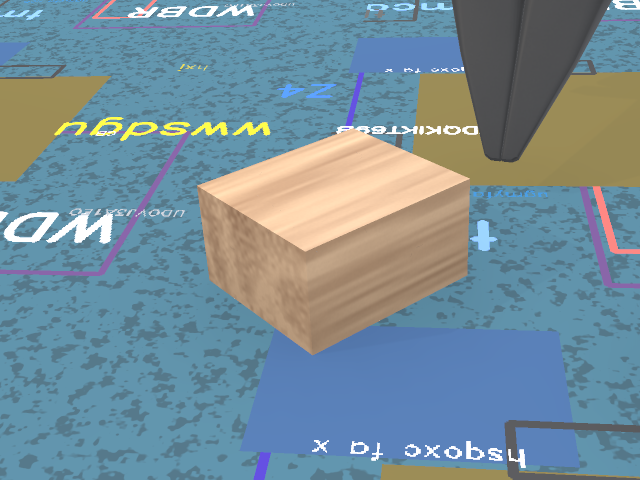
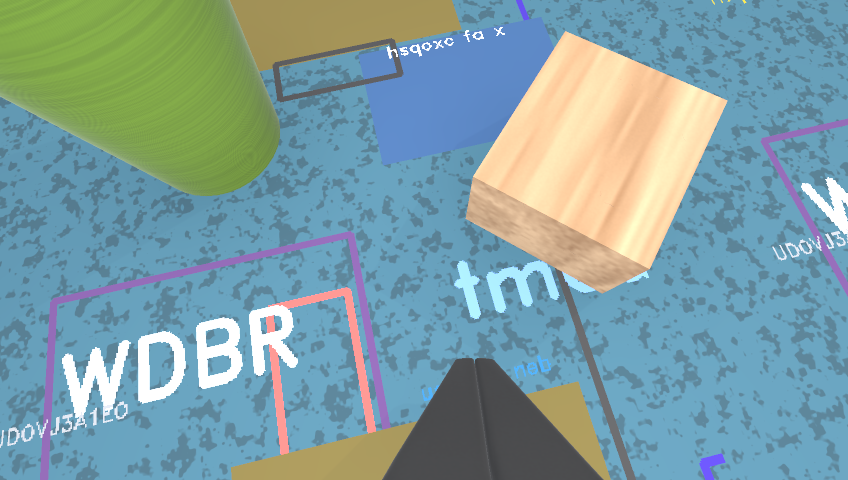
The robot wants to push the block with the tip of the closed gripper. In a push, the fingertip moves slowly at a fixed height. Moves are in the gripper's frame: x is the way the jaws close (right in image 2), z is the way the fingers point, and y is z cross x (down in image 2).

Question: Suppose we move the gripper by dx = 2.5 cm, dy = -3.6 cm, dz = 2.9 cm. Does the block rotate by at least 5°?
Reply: No

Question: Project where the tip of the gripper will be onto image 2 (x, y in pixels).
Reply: (552, 206)

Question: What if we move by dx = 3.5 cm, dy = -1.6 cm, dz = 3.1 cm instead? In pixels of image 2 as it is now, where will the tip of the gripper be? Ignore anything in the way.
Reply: (575, 265)

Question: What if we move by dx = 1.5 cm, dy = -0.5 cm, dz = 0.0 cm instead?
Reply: (531, 347)

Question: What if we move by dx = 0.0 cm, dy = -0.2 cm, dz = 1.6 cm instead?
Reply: (470, 324)

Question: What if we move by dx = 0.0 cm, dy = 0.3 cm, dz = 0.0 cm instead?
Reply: (474, 372)
